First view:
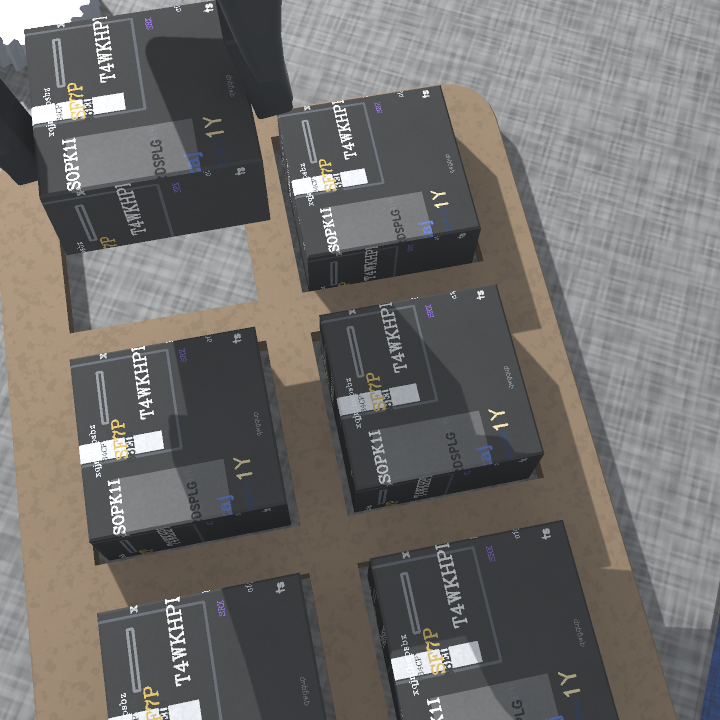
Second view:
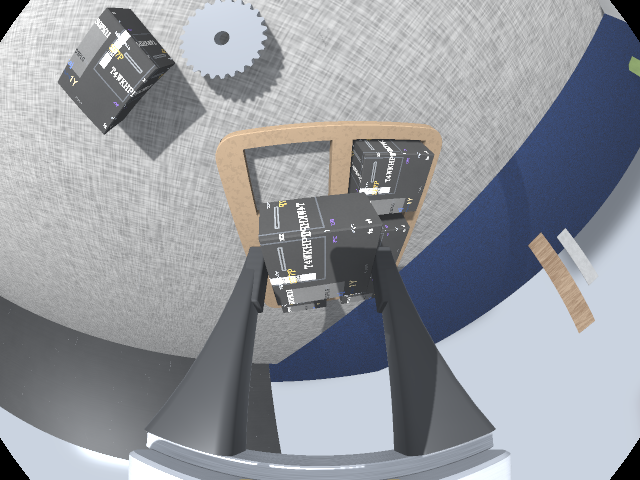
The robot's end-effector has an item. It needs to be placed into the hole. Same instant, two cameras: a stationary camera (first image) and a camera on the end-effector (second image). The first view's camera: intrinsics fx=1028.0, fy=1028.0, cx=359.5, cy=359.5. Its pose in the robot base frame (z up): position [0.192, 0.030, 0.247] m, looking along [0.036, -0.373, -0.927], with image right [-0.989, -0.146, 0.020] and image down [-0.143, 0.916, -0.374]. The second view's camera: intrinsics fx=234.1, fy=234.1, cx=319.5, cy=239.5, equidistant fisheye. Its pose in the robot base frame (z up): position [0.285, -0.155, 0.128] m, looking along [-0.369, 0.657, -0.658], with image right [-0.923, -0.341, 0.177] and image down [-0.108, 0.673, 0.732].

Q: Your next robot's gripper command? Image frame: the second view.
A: Tilt the item's rear end 4° away from the camera, pivoting on its leading end. Shift the item 6.6 mm left and 5.0 mm toward the camera. Then push it straight in.
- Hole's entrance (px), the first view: (152, 234)
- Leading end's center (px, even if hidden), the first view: (157, 157)
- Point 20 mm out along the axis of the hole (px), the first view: (138, 193)
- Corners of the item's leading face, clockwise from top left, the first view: (53, 98), (237, 69), (267, 219), (69, 254)
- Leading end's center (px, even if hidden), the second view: (314, 235)
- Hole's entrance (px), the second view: (290, 180)
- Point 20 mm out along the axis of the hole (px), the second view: (294, 202)
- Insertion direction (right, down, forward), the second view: [-0.18, -0.73, 0.66]
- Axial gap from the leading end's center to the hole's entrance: 39.6 mm
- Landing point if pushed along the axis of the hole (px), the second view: (303, 185)
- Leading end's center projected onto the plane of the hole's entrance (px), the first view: (183, 245)
